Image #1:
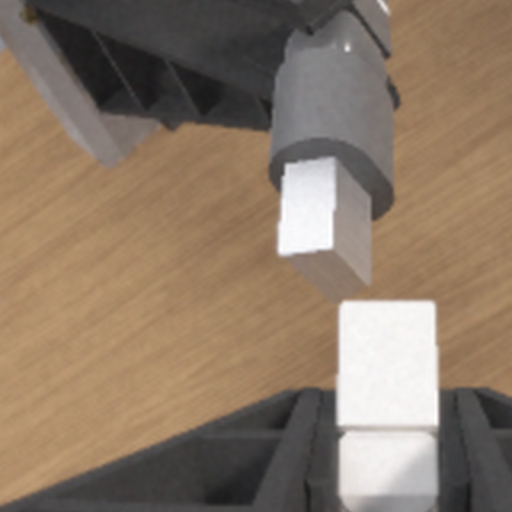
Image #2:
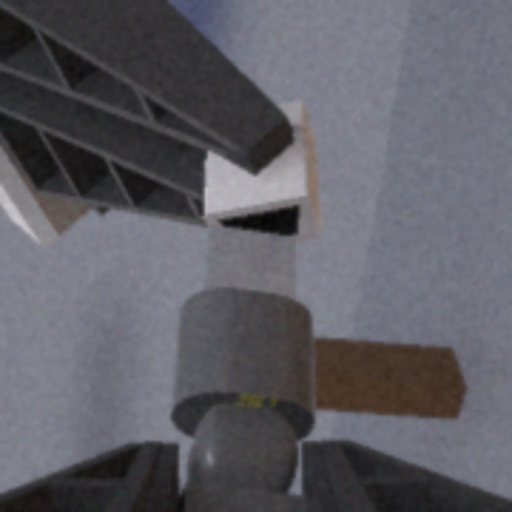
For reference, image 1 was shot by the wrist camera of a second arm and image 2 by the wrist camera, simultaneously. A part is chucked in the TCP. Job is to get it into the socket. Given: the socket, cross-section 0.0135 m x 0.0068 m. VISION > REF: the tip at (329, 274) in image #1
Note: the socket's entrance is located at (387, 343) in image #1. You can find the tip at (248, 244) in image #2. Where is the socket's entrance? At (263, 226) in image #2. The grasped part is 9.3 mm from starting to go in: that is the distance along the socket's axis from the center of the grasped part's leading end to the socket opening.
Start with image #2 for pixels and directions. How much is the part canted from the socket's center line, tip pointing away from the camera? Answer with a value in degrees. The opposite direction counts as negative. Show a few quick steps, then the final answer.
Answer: Tip at (248, 244)
30 mm back along its center line: (243, 424)
If it were straight, that would be at (246, 423)
The difference has a component of 0.2 px away from the camera
At about 3.86 px/mm, that's 0.2 / 3.86 = 0.1 mm
Its back end leans asin(0.1 / 30) = 0° that way
Final answer: 0
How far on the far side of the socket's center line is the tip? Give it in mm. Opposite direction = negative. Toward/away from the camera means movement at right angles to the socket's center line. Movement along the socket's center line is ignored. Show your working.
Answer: Image #2: tip at (248, 244), socket at (263, 226)
Image #1: tip at (329, 274), socket at (387, 343)
Let g be the gap along the axis, d the offset away from image #2's camera, and s the offset to the right in image #2
s ≈ -2.3 mm
In image #2 it looks 2.6 mm out along the axis: 0.75 g + 0.67 d + 0.01 s = 2.6
In image #1 it looks -6.8 mm across the axis (right is positive): 0.96 d + 0.27 s = -6.8
Solving: g = 9.2 mm, d = -6.4 mm
Final answer: -6.4
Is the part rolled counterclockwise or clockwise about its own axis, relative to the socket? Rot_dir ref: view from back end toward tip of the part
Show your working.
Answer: Across its tip, its midline runs from (209, 238) to (286, 250)
Matched to the socket, that would run from (210, 250) to (286, 237)
So it's rolled about 27° clockwise
Final answer: Clockwise
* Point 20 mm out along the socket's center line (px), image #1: (386, 206)
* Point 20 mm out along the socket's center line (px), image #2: (263, 329)
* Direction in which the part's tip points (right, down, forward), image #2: [0.05, -0.79, 0.62]
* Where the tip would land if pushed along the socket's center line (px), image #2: (248, 198)
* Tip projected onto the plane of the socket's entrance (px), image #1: (327, 341)
